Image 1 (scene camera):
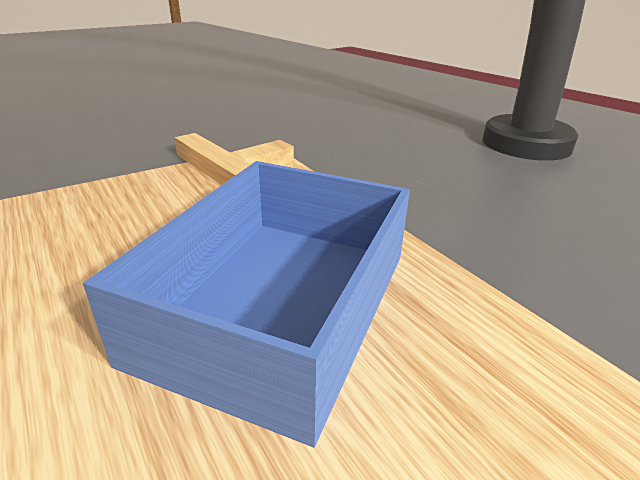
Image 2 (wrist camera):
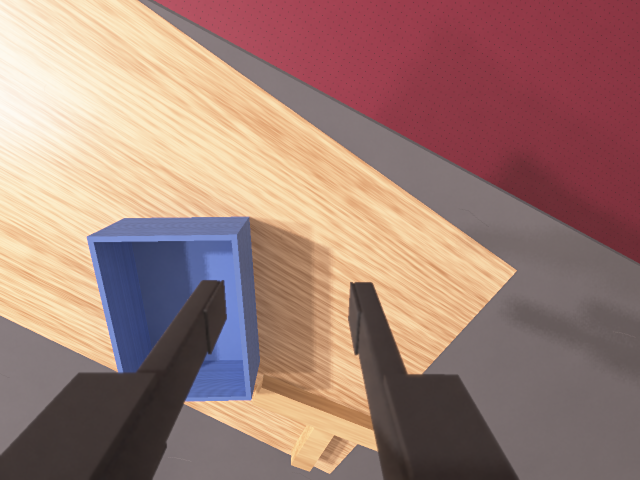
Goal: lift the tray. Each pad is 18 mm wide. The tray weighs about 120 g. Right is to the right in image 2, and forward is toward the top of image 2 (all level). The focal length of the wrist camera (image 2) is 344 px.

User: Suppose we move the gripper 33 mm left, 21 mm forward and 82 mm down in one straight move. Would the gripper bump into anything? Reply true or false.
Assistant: false
